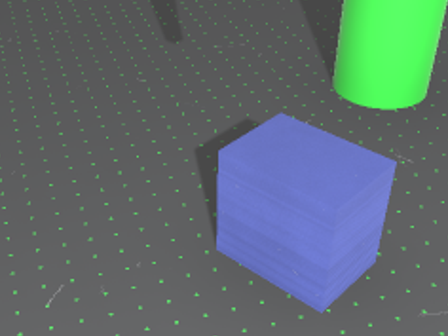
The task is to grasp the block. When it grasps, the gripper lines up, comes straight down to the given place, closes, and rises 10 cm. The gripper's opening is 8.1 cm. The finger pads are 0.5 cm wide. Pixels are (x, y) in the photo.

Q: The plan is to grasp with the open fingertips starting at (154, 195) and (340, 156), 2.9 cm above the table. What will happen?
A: It slips out as the fingers close.
